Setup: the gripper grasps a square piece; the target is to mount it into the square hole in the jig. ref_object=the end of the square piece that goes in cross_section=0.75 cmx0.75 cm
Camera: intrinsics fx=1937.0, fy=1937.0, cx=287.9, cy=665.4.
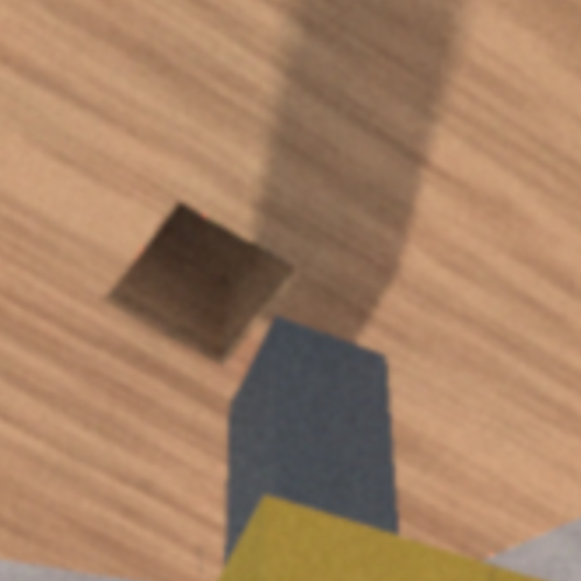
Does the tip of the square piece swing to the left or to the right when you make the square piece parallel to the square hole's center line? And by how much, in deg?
2 deg right
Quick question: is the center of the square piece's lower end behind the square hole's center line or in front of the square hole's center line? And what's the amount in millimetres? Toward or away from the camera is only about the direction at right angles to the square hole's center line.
4 mm behind
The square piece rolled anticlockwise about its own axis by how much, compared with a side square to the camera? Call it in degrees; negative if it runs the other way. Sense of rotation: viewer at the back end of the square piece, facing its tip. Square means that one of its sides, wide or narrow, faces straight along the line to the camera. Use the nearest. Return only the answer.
-25
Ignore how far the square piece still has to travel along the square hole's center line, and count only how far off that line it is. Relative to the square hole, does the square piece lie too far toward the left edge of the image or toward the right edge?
It lies too far toward the right edge.
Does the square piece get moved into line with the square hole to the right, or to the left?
left
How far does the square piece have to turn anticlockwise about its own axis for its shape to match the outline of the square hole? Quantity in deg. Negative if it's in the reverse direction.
-11
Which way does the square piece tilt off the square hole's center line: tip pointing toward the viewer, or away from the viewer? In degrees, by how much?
2 deg away
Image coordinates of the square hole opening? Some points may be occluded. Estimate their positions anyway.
[201, 285]
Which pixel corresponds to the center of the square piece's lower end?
[306, 380]
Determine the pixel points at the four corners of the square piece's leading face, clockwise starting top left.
[275, 314], [387, 354], [336, 443], [228, 406]
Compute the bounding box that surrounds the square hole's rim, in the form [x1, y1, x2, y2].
[107, 203, 295, 361]
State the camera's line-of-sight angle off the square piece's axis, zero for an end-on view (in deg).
37
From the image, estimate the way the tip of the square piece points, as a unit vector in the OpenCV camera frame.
[-0.01, -0.71, 0.71]
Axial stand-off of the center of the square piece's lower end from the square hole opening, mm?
3 mm
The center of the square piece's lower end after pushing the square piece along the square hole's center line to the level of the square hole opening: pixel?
[307, 347]
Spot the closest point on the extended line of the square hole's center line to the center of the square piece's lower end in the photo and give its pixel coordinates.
[198, 318]
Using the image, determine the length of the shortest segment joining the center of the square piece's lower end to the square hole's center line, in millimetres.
8
